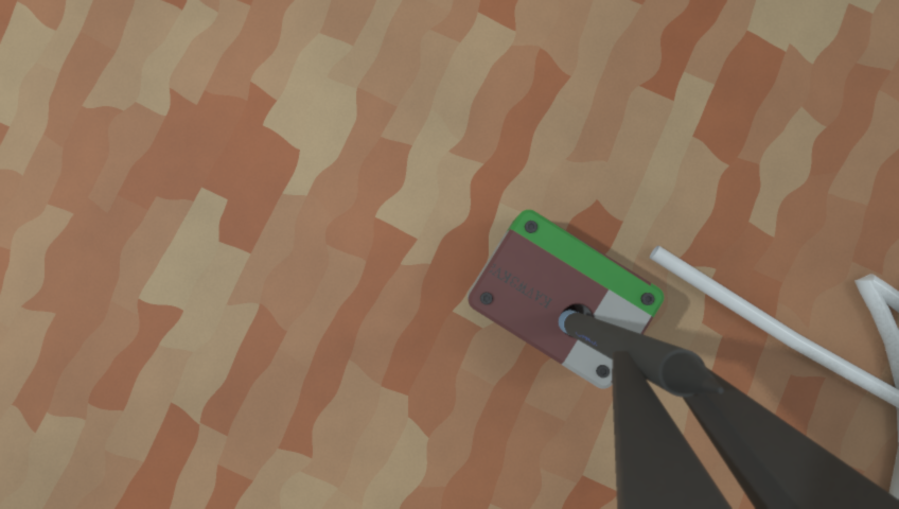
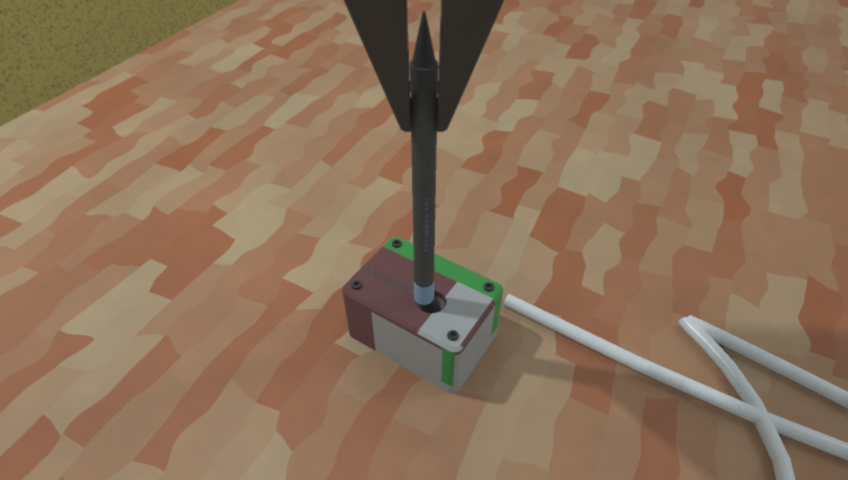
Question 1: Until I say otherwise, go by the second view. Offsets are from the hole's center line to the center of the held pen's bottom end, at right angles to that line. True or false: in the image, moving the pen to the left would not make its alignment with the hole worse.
False
